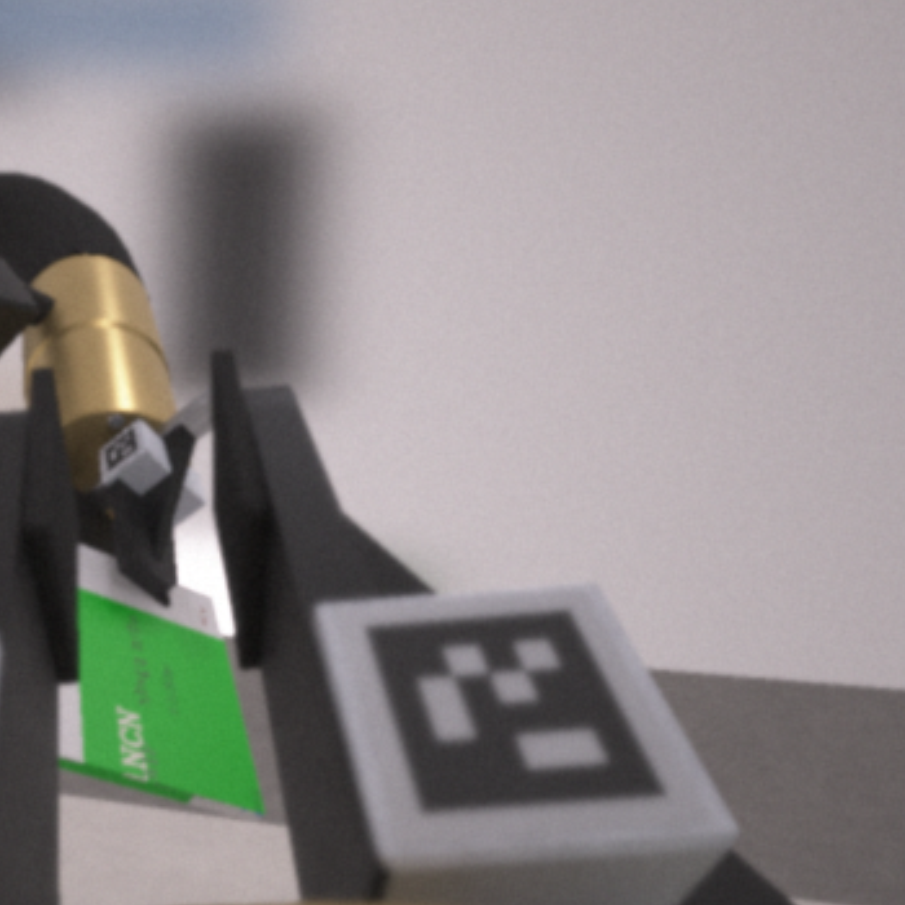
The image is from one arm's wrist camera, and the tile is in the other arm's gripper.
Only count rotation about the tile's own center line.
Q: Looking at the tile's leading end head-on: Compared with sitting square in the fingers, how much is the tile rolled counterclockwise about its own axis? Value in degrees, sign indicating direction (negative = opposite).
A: 18
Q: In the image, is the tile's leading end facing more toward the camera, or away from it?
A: toward
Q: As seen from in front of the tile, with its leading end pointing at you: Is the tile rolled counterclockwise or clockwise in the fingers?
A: counterclockwise
